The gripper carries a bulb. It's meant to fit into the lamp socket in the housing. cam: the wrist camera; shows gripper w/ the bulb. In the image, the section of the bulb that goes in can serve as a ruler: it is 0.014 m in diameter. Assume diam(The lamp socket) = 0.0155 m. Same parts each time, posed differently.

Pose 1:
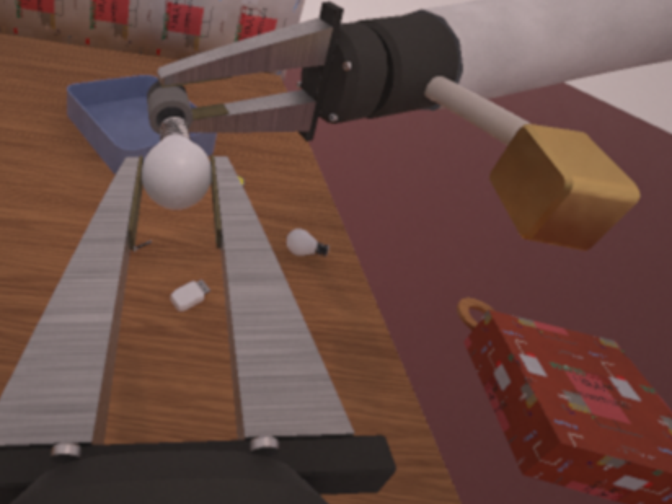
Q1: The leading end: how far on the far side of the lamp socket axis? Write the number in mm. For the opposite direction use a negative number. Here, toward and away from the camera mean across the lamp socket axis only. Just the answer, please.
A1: -4.0

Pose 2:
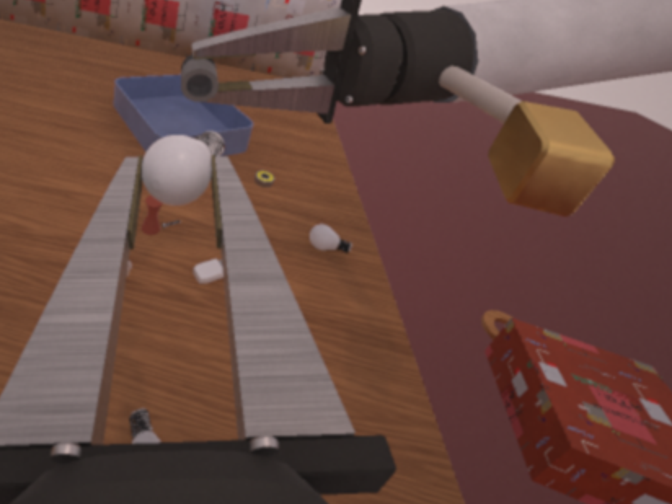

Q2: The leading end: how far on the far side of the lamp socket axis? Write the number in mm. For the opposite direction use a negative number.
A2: 2.4

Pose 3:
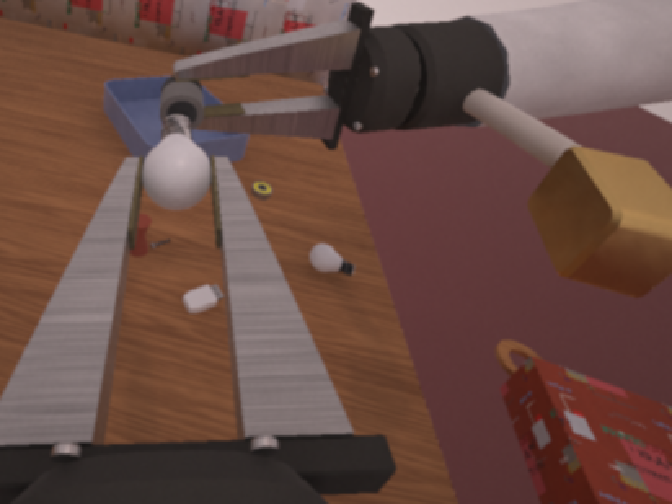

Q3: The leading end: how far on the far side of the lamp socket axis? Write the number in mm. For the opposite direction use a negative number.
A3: -1.6

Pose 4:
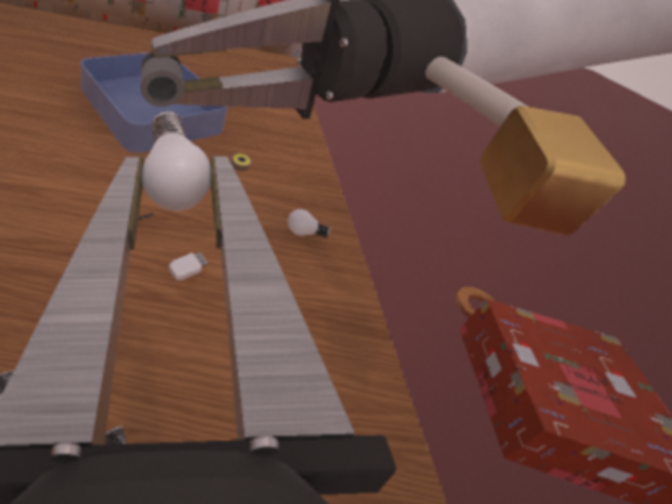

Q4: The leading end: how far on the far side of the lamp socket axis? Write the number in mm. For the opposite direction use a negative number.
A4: 1.3

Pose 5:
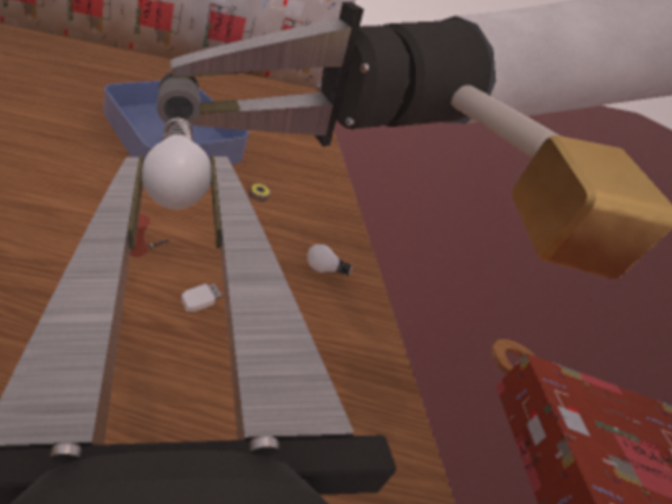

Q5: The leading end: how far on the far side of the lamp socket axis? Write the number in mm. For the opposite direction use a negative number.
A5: 0.0

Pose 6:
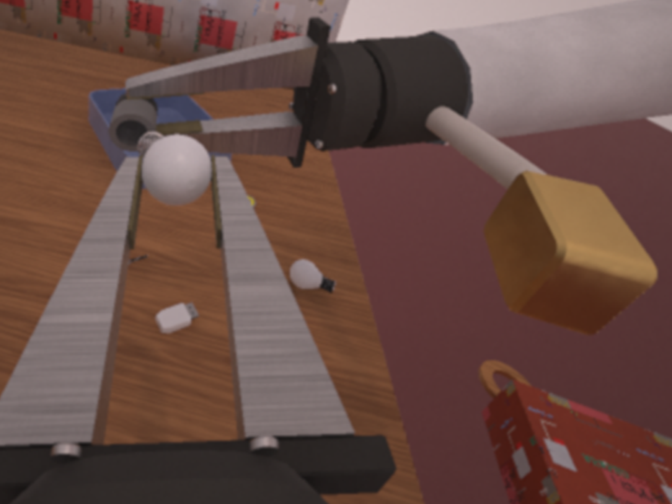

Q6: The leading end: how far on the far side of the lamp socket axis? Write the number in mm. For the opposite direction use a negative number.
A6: 1.1

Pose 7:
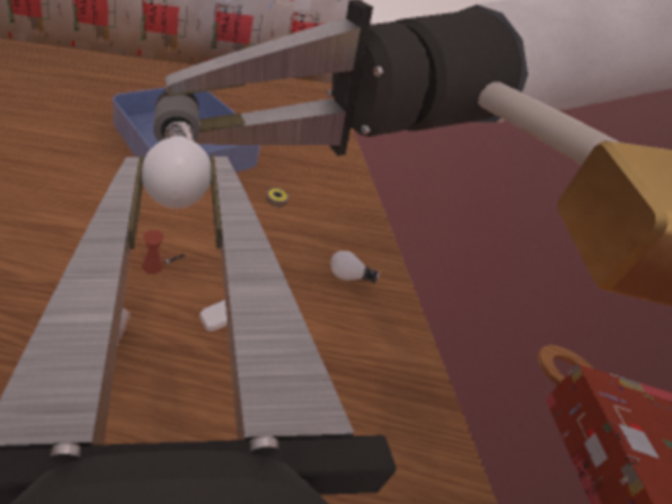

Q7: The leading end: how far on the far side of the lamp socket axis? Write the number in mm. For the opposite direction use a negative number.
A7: 1.3

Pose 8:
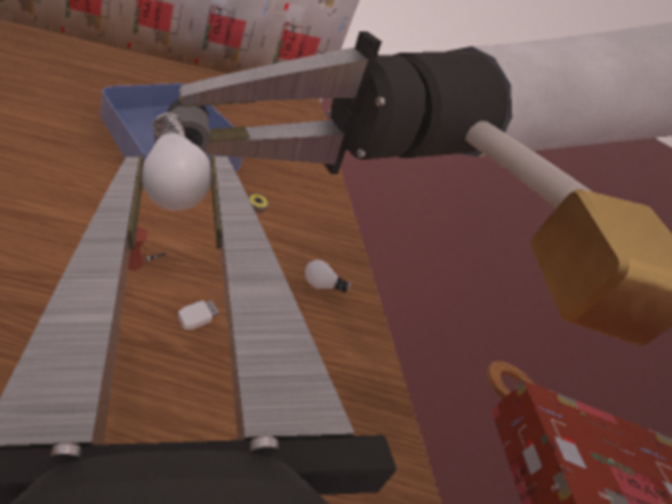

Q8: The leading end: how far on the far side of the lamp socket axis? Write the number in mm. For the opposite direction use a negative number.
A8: -12.6
